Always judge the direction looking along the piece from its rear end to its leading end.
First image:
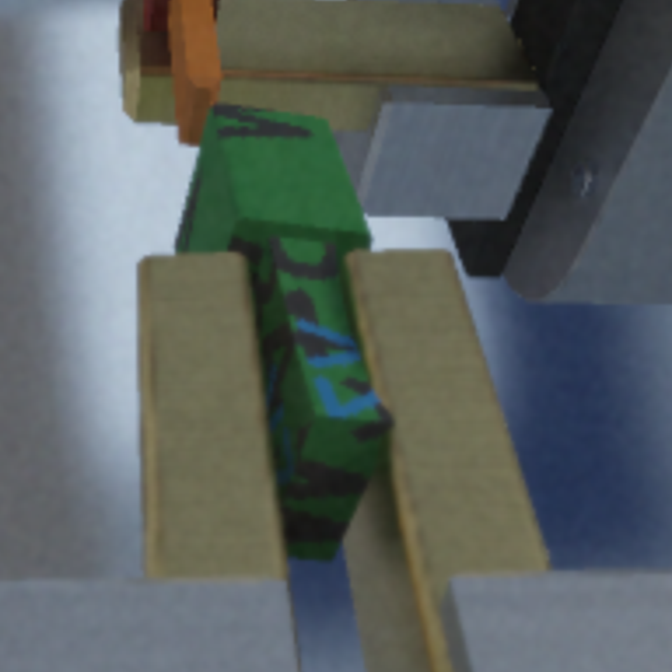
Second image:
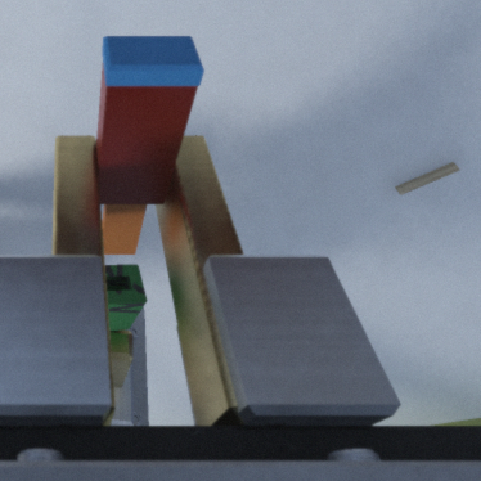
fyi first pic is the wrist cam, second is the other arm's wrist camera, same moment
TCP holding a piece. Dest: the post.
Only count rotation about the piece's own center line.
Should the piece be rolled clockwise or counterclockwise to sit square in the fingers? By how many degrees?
11° counterclockwise
